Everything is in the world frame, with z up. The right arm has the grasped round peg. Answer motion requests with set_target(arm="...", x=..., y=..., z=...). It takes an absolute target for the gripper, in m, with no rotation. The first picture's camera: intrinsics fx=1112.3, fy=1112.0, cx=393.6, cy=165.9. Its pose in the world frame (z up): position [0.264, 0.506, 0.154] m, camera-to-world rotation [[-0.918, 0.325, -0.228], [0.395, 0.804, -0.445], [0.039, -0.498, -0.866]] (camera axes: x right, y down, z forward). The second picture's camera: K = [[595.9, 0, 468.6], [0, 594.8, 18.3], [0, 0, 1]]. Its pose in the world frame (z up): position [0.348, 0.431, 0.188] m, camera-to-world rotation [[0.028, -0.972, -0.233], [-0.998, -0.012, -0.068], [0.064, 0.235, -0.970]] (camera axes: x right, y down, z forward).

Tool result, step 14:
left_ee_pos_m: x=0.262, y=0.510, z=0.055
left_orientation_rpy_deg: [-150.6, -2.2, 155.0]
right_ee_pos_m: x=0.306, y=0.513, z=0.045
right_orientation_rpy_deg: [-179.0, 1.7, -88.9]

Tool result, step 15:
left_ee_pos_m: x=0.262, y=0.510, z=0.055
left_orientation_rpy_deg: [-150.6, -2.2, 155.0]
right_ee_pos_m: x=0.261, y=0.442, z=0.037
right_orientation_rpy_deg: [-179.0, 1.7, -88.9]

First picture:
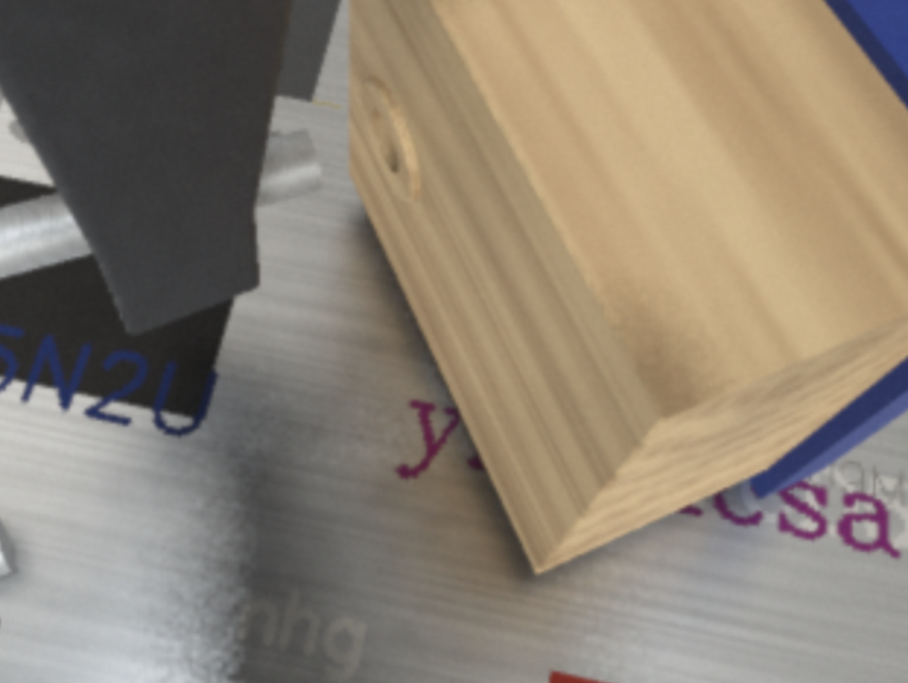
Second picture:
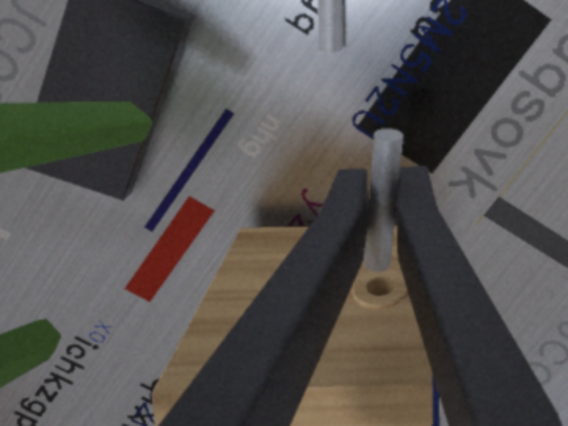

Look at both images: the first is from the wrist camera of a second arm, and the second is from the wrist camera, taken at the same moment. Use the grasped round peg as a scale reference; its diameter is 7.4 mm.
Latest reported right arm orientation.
[-179.0, 1.7, -88.9]

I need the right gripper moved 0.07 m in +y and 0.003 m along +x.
set_target(arm="right", x=0.264, y=0.512, z=0.037)
